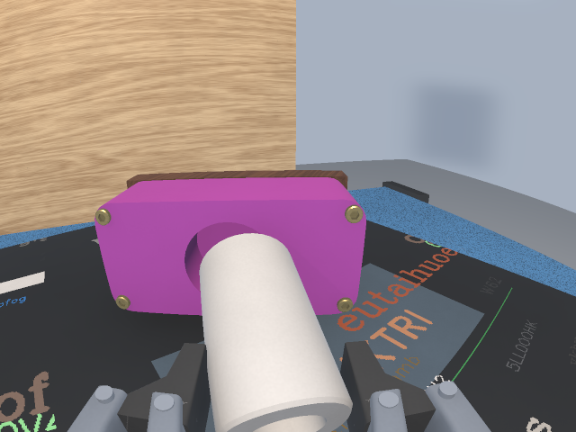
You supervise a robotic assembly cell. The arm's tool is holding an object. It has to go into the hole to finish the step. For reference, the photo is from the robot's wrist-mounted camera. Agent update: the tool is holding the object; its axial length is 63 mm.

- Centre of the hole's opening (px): (230, 266)
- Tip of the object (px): (246, 271)
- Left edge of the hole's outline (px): (184, 256)
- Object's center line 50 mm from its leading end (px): (276, 390)
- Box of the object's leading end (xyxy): [199, 233, 291, 303]
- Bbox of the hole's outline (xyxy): [184, 222, 276, 304]
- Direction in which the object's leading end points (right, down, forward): [-0.24, -0.53, 0.82]
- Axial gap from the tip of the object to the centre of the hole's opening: 6.4 mm
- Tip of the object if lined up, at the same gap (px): (228, 274)
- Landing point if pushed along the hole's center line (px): (247, 263)
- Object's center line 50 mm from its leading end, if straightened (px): (233, 370)
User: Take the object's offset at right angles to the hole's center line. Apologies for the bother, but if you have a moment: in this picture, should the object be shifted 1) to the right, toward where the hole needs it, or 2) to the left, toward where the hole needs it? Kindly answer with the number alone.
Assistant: 2
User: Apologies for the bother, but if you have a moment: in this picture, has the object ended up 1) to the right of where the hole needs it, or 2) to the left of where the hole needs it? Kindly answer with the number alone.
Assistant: 1
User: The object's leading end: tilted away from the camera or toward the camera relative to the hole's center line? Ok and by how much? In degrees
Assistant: Toward, 10°
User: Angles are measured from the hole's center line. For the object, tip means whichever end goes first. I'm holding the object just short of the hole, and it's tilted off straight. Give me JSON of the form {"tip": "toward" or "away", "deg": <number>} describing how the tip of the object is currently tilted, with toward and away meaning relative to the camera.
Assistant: {"tip": "toward", "deg": 10}
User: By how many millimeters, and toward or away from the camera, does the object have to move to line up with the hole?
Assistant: 2.7 mm away from the camera.
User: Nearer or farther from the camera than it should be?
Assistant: nearer
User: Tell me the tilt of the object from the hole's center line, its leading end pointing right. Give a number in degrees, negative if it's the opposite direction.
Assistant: -15
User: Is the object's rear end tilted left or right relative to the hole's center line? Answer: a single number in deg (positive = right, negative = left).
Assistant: +15
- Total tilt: 18°
